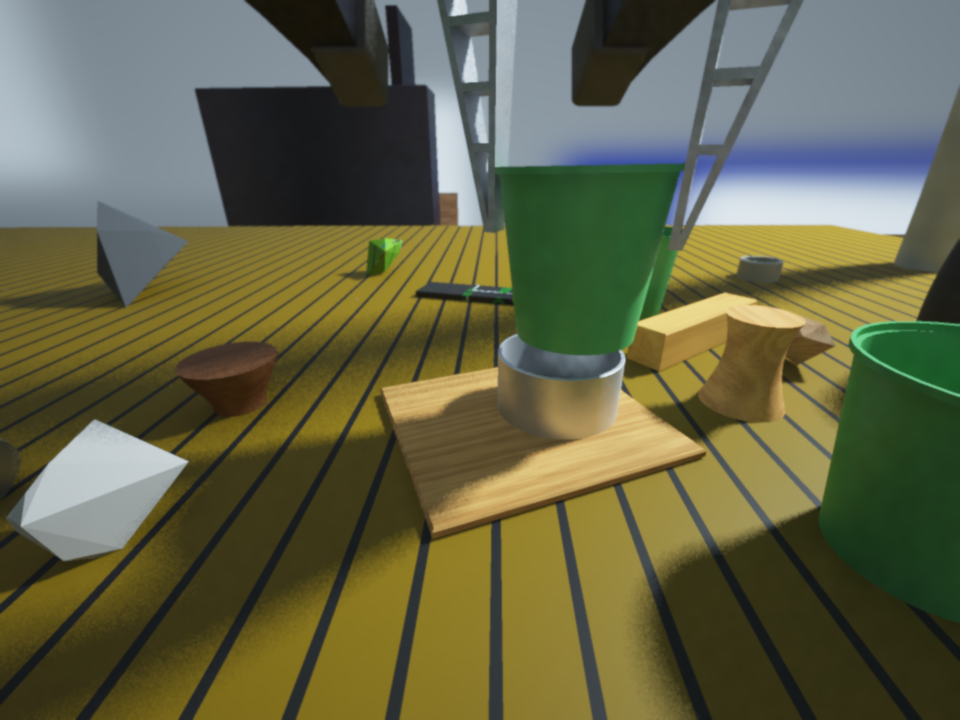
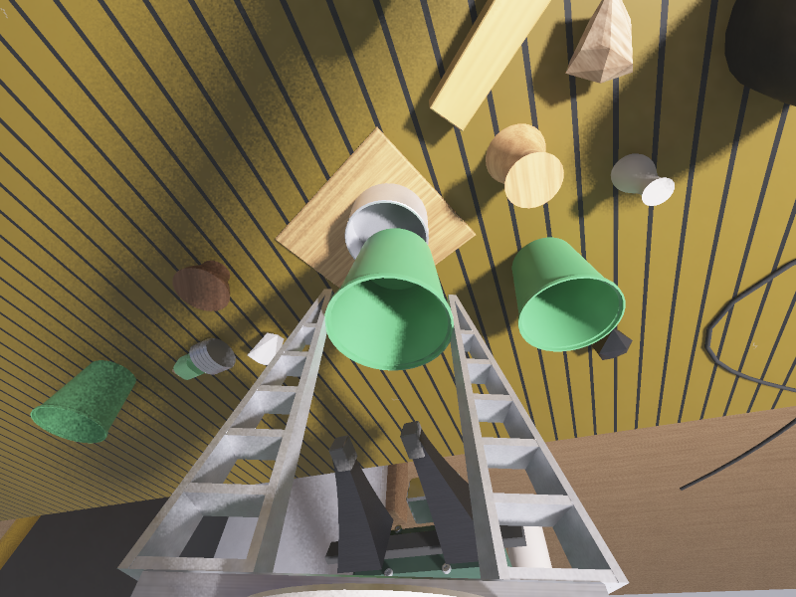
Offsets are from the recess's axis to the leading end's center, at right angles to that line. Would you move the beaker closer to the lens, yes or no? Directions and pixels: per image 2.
Yes

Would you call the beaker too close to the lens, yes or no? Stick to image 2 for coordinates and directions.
No

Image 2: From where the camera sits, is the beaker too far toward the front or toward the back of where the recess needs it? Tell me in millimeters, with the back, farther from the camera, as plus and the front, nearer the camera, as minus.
+6.5 mm

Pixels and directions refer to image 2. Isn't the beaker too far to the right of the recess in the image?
Yes

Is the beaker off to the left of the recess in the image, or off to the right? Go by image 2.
It's off to the right.
